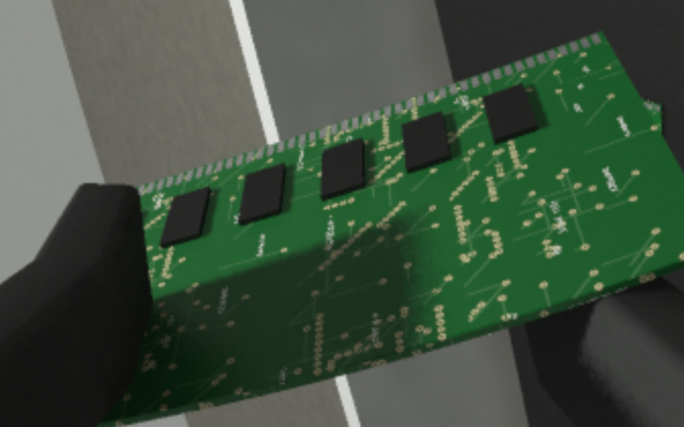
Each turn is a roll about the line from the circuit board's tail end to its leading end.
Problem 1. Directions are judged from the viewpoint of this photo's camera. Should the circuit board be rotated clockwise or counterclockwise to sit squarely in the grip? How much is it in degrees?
Clockwise, 21°
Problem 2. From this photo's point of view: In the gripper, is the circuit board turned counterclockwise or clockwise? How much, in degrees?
Counterclockwise, 21°
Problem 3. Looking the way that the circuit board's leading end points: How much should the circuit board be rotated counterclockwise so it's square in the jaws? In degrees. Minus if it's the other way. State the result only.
-21
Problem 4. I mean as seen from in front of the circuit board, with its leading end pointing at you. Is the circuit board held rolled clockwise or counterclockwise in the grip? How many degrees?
Clockwise, 21°
